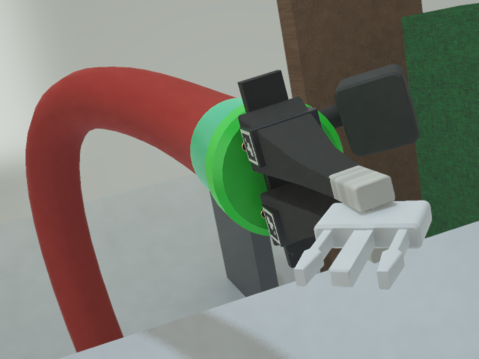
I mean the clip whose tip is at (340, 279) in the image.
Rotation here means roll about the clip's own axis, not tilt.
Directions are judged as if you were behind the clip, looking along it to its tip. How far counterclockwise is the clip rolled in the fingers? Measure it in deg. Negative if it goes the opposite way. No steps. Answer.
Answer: 5
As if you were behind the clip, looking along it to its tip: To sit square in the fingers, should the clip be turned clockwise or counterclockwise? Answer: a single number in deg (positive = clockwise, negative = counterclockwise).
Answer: 5
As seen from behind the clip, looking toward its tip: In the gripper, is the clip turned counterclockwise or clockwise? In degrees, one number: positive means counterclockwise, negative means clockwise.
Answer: 5
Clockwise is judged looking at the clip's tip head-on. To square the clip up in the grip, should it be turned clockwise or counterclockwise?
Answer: Counterclockwise
